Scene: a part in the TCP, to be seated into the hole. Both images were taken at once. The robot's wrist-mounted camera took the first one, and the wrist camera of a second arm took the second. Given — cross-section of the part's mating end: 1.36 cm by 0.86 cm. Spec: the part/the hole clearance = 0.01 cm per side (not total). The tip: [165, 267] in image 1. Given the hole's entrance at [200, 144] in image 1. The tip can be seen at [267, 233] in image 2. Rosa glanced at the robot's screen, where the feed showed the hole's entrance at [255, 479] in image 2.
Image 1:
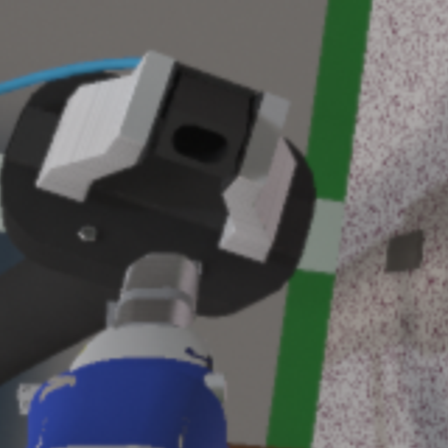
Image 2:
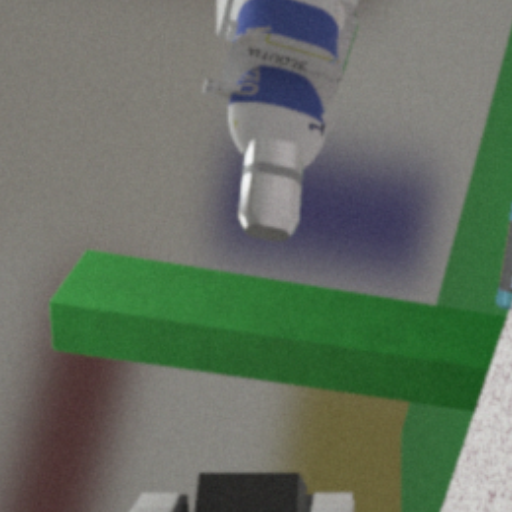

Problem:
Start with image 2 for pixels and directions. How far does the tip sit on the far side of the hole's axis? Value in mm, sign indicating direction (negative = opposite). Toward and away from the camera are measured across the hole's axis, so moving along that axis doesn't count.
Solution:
0.5

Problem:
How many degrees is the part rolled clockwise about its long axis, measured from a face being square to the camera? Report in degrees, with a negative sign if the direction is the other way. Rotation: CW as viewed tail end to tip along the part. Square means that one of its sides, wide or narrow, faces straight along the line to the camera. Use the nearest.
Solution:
-11

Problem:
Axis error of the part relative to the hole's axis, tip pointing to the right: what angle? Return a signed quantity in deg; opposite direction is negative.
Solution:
0

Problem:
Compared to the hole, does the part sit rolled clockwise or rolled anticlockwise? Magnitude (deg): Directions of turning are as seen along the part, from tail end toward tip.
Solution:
Anticlockwise, 22 deg
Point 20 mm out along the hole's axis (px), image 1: [192, 185]
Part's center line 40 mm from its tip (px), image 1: [134, 414]
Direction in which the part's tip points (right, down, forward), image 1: [-0.01, -0.43, 0.90]
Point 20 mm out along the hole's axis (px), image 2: [264, 377]
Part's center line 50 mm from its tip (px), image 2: [283, 62]
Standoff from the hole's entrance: 53.3 mm
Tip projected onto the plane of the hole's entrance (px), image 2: [244, 479]
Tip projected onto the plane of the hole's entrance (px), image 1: [191, 141]
